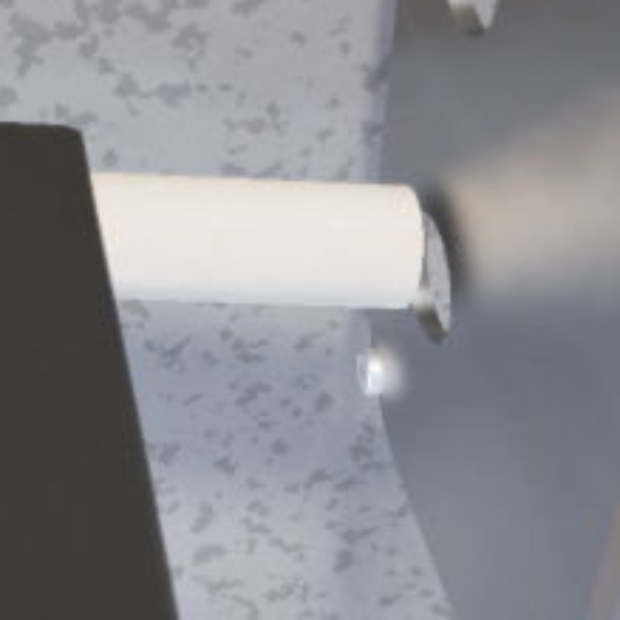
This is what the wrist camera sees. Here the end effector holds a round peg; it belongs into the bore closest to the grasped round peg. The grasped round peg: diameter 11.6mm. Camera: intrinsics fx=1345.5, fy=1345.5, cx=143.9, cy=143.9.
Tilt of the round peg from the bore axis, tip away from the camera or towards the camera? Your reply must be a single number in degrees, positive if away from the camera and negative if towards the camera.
1

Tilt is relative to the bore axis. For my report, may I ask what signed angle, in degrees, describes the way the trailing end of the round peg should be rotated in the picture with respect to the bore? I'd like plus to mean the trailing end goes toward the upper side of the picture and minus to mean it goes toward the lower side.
-8°

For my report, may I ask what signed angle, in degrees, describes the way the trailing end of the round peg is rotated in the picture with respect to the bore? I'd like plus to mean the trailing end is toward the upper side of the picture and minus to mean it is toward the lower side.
+8°
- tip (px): x=403, y=246
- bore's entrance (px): x=427, y=276
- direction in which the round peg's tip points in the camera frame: [0.99, 0.05, 0.11]
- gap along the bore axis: 2.2 mm
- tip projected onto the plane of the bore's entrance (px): x=425, y=244
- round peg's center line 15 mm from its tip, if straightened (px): x=247, y=262
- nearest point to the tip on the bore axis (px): x=405, y=279
